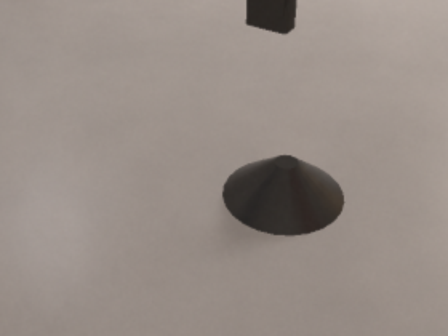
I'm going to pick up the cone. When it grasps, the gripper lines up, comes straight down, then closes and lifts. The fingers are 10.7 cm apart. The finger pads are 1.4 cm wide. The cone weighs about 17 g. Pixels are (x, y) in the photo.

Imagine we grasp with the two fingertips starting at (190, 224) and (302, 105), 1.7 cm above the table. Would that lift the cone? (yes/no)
no
